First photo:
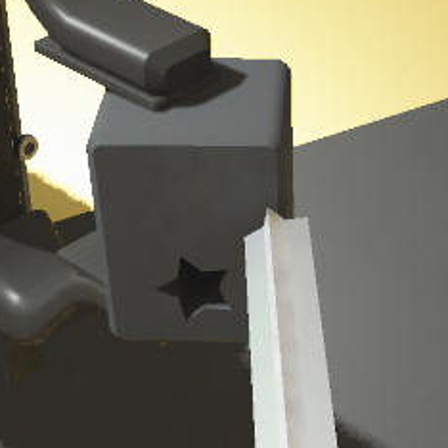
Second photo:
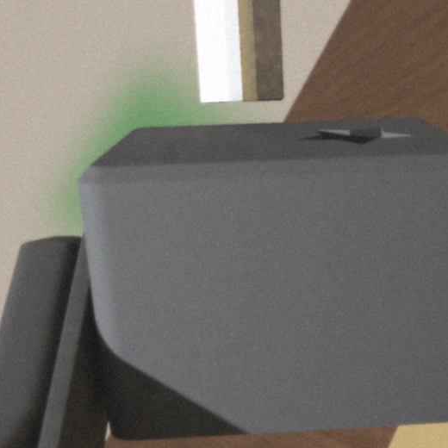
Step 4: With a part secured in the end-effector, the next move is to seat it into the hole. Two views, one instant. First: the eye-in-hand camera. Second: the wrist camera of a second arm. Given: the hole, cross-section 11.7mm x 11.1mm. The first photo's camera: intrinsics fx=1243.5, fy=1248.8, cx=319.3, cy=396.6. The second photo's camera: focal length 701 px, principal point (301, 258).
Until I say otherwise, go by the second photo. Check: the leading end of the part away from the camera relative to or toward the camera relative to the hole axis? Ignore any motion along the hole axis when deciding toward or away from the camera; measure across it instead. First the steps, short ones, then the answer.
The second photo: tip at (243, 101), hole at (353, 135)
The first photo: tip at (279, 235), hole at (196, 289)
Let g be the gap along the axis, d the offset away from the second photo's camera, and s the offset to the right in the second photo
s ≈ -11.7 mm
In the second photo it looks 4.0 mm out along the axis: 0.99 g + 0.14 d + 0.01 s = 4.0
In the first photo it looks 10.1 mm across the axis (right is positive): 0.99 d + 0.15 s = 10.1
Solving: g = 2.5 mm, d = 12.0 mm
Answer: Away
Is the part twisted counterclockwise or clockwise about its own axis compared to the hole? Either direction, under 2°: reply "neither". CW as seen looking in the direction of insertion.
neither
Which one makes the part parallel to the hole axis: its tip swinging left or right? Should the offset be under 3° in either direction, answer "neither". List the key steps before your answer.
Tip at (243, 101)
10 mm back along its center line: (238, 10)
If it were straight, that would be at (238, 10)
The difference has a component of 0.7 px left
At about 8.97 px/mm, that's 0.7 / 8.97 = 0.1 mm
Its tail end leans asin(0.1 / 10) = 1° that way, so its tip points right
Answer: neither
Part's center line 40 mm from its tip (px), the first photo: (296, 422)
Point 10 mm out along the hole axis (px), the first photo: (189, 330)
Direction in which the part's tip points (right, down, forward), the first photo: [-0.08, -0.64, 0.77]
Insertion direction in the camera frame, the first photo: [0.02, -0.64, 0.77]
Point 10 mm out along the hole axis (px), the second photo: (353, 30)
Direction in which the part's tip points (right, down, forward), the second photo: [0.04, 0.97, 0.22]
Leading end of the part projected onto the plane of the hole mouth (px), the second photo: (244, 123)
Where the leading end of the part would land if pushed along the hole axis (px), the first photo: (280, 225)
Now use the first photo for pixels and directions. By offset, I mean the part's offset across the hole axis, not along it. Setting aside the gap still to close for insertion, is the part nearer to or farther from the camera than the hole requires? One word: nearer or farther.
nearer
